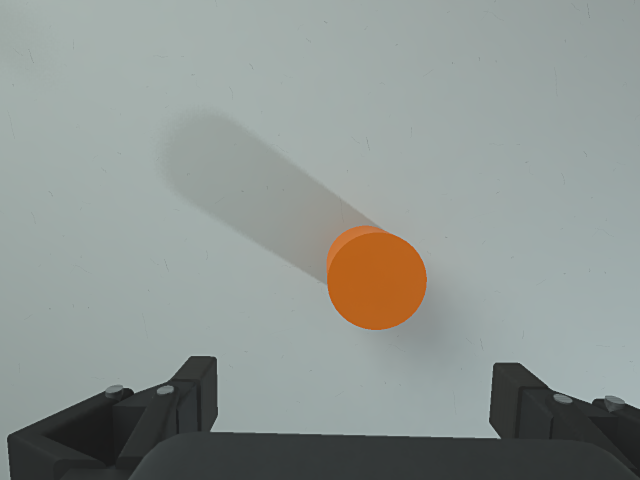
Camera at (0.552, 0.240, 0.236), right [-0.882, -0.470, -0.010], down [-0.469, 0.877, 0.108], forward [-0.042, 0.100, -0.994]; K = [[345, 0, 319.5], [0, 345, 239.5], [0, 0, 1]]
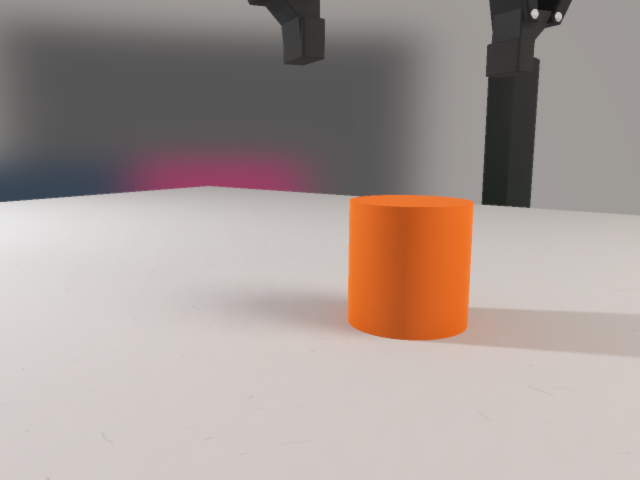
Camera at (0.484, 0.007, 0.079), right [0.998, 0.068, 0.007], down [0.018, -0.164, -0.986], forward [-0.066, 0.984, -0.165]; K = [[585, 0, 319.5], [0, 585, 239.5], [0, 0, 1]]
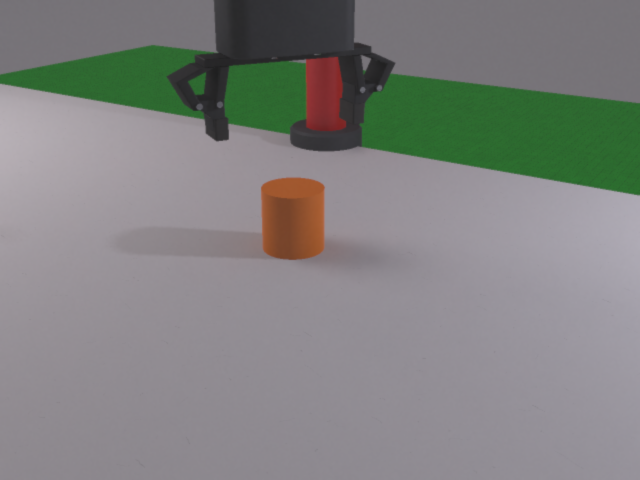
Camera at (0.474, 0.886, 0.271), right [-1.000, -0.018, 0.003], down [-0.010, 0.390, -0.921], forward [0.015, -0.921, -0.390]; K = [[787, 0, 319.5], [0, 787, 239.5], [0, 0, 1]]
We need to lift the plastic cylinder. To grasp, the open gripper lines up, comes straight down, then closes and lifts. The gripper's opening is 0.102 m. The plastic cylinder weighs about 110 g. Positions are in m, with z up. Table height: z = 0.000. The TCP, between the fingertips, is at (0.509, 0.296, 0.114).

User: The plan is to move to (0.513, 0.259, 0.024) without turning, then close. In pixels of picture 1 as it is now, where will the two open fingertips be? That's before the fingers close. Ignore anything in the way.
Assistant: (282, 258) and (446, 261)

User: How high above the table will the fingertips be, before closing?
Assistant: 0.024 m

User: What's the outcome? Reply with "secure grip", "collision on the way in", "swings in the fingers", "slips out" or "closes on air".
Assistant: secure grip

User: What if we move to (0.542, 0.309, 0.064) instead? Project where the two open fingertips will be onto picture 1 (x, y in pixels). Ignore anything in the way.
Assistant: (180, 328) and (377, 332)

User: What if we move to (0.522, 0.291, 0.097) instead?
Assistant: (207, 343) and (450, 348)

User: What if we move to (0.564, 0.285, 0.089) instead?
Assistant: (132, 279) and (366, 284)

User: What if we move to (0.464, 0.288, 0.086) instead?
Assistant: (332, 384) and (556, 388)

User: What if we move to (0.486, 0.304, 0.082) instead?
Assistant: (274, 387) and (491, 391)

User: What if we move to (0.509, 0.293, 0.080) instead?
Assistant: (242, 343) and (459, 347)
